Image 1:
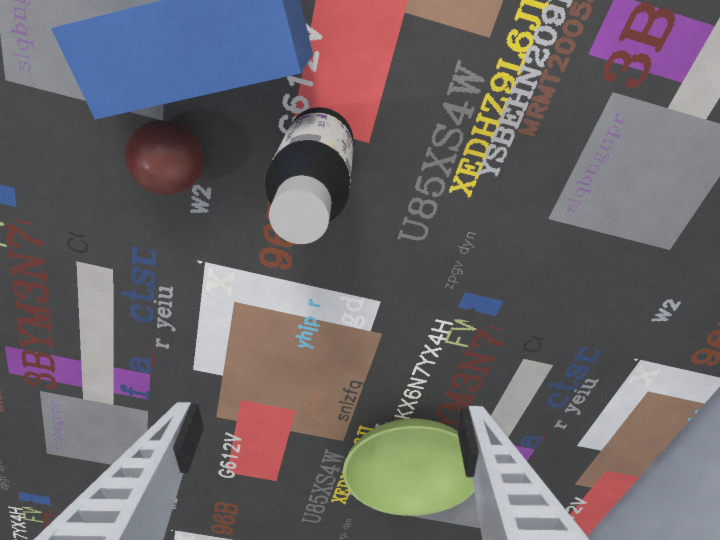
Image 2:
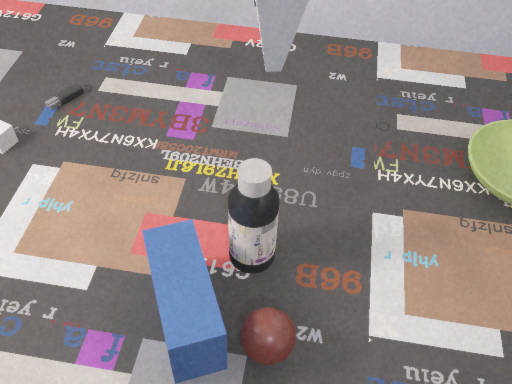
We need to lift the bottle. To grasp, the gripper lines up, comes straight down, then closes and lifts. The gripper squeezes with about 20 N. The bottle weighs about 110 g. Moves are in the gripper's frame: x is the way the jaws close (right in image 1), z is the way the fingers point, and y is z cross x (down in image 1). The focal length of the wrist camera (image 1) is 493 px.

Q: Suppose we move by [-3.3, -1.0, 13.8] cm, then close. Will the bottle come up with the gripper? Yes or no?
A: Yes

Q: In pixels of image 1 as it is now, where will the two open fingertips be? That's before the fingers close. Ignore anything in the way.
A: [212, 191] and [354, 192]
